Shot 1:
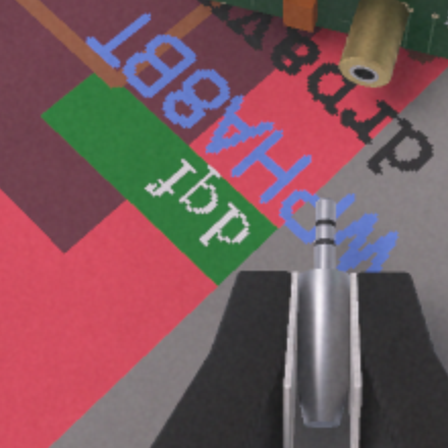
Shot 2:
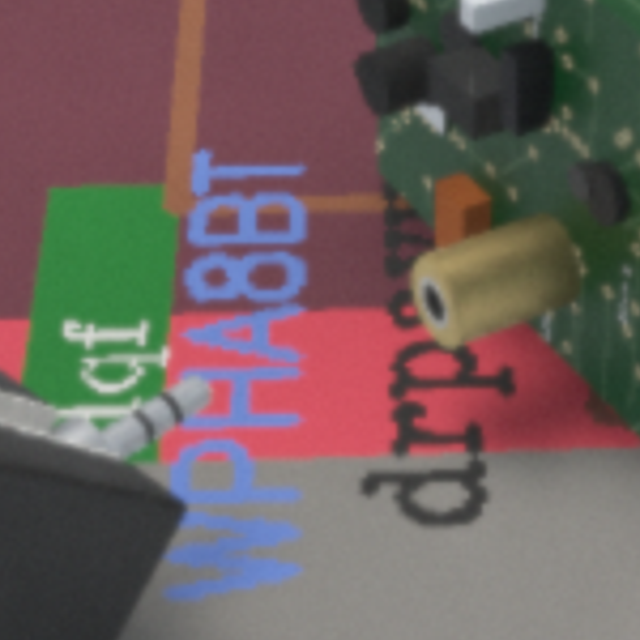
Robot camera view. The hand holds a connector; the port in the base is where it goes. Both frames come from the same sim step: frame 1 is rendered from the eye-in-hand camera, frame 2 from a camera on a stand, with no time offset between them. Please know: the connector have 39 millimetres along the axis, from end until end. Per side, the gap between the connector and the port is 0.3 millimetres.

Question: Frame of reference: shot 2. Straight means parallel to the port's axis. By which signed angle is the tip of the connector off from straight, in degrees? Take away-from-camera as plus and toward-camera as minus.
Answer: +10°

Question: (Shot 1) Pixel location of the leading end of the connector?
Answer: (325, 200)

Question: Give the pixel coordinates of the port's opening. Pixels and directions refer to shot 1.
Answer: (364, 73)

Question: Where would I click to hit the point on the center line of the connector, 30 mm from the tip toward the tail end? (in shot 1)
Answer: (323, 371)

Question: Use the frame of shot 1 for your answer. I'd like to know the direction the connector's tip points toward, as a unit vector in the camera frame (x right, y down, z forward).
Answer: [-0.01, -0.90, 0.44]

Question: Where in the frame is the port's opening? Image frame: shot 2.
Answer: (434, 302)

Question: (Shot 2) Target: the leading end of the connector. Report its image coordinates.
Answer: (203, 387)

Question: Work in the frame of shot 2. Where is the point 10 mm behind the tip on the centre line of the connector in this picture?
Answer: (125, 436)

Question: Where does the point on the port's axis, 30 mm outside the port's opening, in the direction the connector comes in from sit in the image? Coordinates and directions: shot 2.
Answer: (172, 399)

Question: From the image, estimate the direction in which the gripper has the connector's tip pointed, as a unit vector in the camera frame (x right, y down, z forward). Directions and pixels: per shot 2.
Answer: [0.69, -0.39, 0.61]

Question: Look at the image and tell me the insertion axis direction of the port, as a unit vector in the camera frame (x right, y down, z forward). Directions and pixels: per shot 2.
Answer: [0.85, -0.27, 0.45]

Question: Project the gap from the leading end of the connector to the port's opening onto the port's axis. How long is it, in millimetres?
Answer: 27 mm

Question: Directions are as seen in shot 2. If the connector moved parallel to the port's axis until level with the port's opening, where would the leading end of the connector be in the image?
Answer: (434, 303)

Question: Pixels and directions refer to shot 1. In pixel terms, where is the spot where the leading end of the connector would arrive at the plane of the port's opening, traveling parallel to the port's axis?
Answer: (364, 73)
